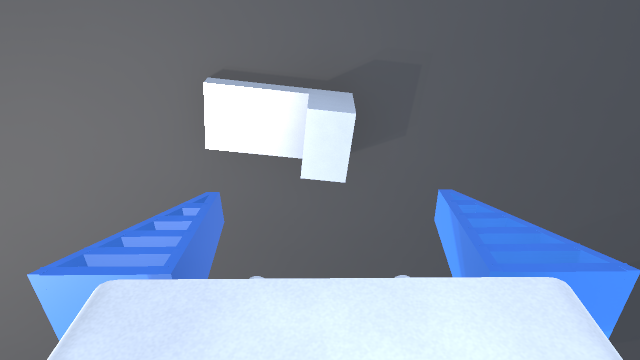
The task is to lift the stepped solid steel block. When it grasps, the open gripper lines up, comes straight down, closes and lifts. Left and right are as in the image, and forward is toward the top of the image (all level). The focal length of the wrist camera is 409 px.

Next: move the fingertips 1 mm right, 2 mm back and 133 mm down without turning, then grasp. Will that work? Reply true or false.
true

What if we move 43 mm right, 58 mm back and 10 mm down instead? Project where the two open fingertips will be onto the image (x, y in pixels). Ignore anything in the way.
(334, 302) and (507, 301)

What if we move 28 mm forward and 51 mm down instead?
(240, 92) and (417, 89)

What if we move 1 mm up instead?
(221, 209) and (437, 207)
